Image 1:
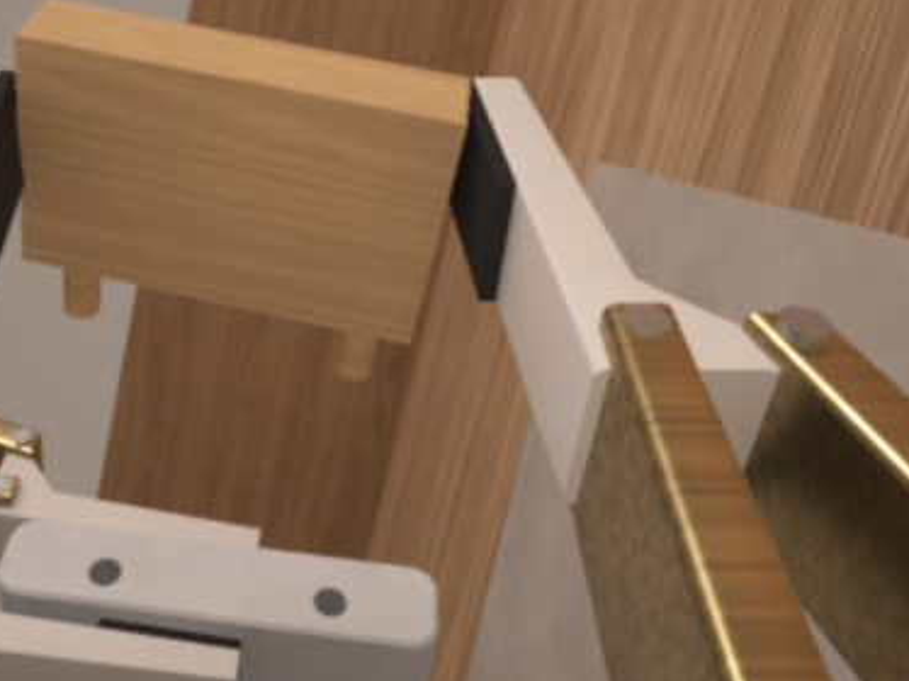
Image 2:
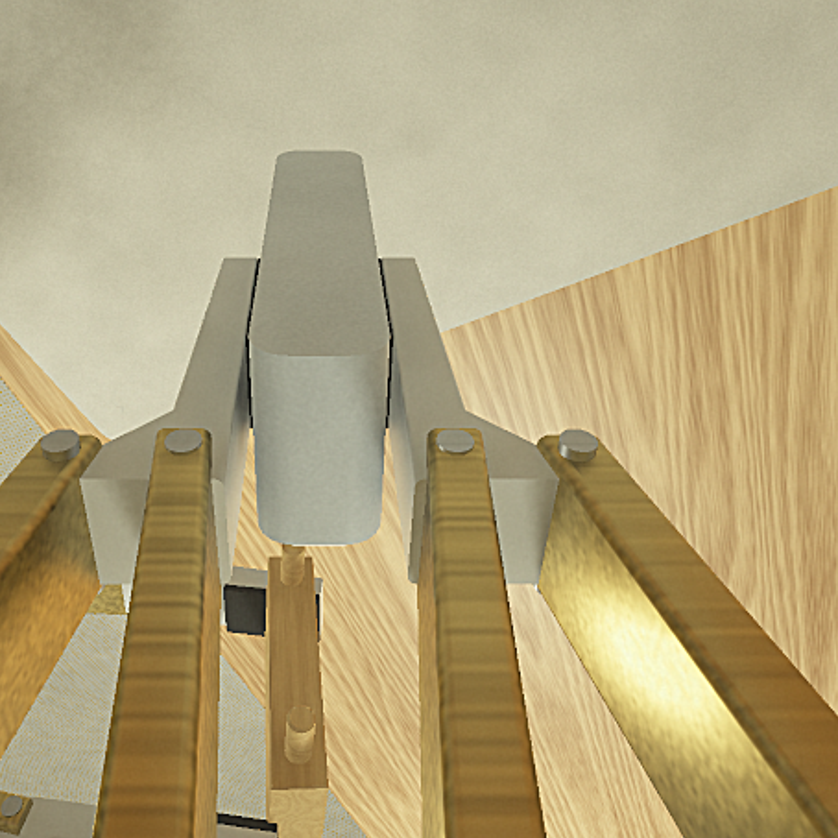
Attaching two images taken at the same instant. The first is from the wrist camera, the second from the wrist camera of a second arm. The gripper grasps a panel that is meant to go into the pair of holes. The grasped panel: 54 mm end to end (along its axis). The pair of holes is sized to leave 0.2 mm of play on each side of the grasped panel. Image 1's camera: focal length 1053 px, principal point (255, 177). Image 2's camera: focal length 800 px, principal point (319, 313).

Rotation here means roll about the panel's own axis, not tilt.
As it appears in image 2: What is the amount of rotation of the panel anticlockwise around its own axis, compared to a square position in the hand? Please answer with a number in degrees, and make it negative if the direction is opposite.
12
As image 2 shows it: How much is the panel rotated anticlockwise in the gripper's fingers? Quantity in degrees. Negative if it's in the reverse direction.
12
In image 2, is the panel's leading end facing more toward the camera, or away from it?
Toward
